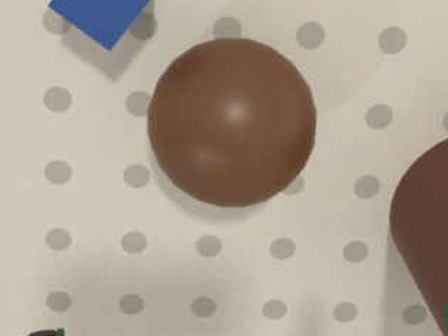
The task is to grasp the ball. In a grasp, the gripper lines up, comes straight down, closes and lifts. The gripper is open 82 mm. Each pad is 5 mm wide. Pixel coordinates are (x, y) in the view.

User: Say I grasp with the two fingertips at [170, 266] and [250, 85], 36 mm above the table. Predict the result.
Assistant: A finger hits the ball on the way in.
